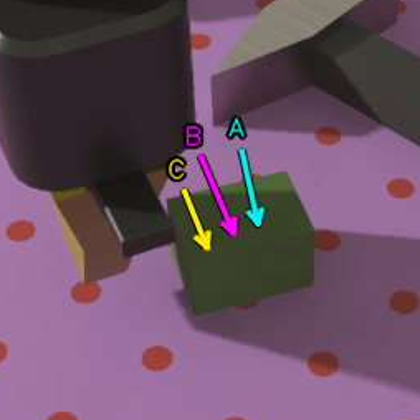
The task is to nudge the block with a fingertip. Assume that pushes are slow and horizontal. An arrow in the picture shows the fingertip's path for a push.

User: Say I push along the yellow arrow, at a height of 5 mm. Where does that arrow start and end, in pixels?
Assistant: From (184, 190) to (207, 247)

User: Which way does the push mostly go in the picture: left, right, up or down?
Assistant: down

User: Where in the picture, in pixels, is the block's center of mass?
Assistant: (240, 242)

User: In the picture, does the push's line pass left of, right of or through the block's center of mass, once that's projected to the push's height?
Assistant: Left of it

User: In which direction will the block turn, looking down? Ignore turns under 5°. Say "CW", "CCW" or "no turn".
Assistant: CCW
